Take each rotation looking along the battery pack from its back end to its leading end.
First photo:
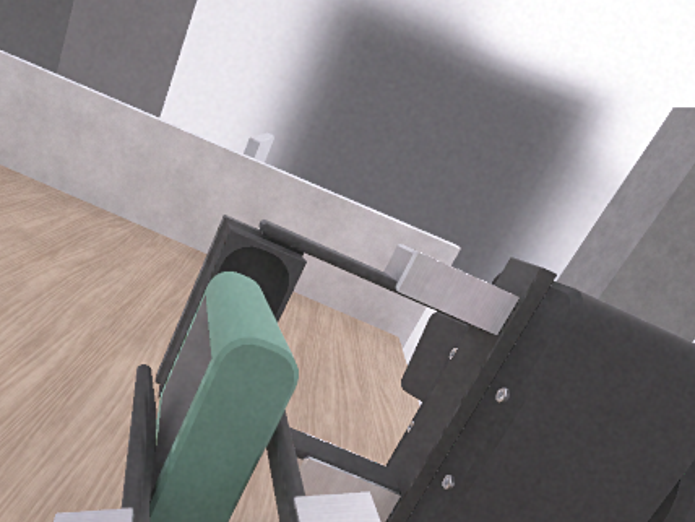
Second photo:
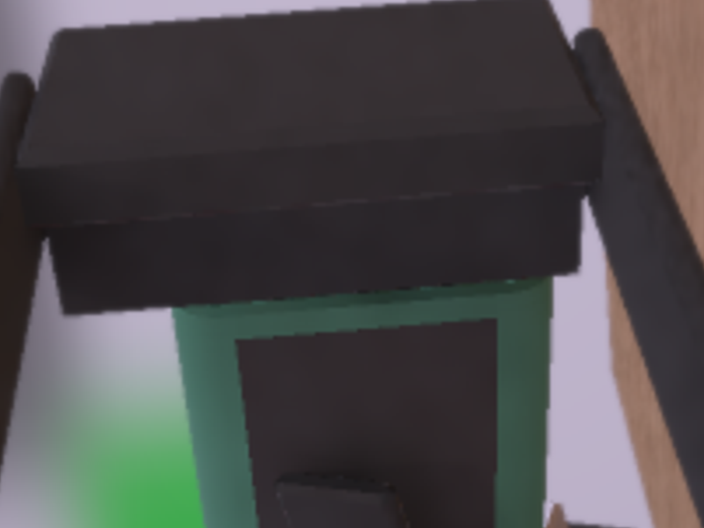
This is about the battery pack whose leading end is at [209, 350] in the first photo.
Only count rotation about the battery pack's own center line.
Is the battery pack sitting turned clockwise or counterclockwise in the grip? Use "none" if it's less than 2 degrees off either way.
clockwise
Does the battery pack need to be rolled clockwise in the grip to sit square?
no
